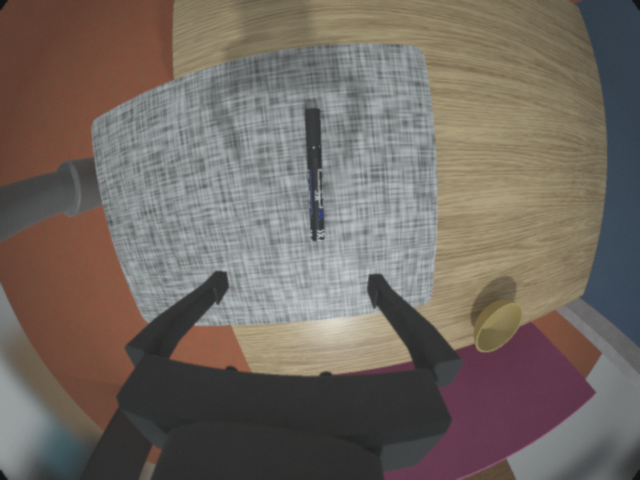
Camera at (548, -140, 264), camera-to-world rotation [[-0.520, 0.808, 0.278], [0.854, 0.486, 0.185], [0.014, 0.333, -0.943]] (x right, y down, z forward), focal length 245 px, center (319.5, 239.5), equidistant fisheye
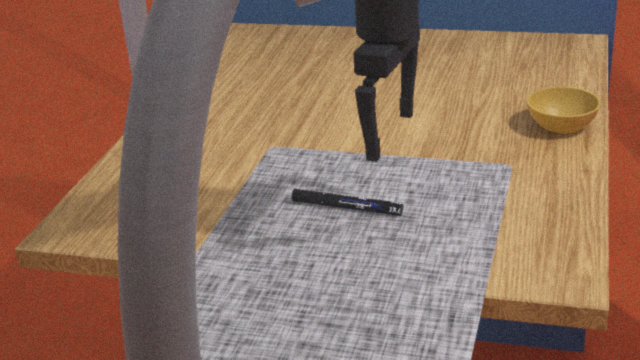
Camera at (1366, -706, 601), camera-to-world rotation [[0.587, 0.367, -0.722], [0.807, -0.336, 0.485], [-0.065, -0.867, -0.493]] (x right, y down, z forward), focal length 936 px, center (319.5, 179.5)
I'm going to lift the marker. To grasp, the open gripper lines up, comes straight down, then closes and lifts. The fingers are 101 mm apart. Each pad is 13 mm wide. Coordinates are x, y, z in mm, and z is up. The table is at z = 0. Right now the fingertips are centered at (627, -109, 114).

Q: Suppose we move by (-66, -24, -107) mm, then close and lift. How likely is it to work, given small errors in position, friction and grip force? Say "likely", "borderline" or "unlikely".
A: likely

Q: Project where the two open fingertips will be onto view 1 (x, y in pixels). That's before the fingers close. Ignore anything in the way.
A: (268, 171) and (364, 172)

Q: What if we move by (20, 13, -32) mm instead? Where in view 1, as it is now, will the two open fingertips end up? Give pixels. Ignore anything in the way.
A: (244, 285) and (359, 287)

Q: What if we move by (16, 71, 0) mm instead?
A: (301, 334) and (420, 330)

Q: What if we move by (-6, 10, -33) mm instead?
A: (253, 261) and (373, 262)

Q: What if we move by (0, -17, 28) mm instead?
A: (192, 286) and (353, 292)

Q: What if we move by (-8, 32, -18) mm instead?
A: (274, 280) and (399, 280)

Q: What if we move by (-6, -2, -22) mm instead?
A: (238, 259) and (365, 261)

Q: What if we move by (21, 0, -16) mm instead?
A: (225, 288) and (348, 292)

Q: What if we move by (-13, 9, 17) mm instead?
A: (239, 283) and (394, 285)
